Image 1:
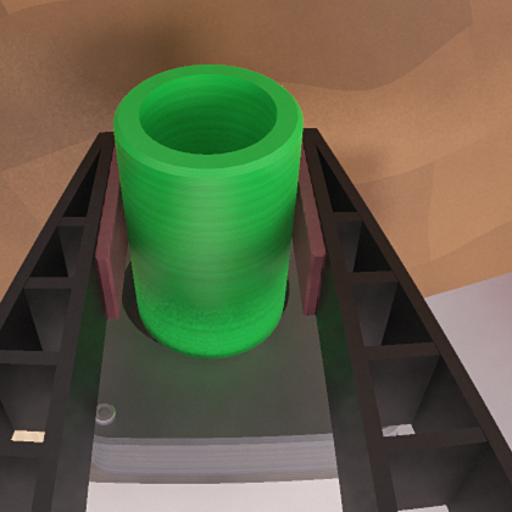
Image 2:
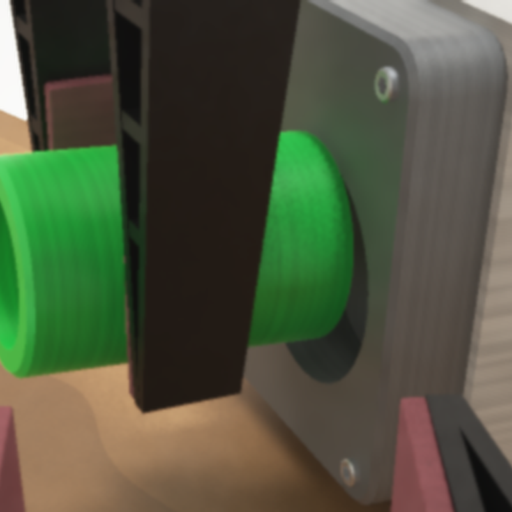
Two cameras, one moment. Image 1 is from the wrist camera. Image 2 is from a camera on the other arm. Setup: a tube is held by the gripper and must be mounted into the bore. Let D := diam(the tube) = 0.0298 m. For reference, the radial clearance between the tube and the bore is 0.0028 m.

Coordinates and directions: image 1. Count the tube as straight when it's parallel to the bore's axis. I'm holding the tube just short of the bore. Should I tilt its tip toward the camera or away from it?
Toward the camera.
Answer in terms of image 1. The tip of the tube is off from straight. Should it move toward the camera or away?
toward
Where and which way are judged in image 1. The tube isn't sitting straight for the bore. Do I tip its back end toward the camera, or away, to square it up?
Away
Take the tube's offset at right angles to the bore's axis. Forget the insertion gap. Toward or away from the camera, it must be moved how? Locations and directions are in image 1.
Away from the camera
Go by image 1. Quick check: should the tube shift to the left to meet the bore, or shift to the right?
It should shift to the left.
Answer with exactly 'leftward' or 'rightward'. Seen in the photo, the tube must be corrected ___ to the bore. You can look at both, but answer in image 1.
leftward
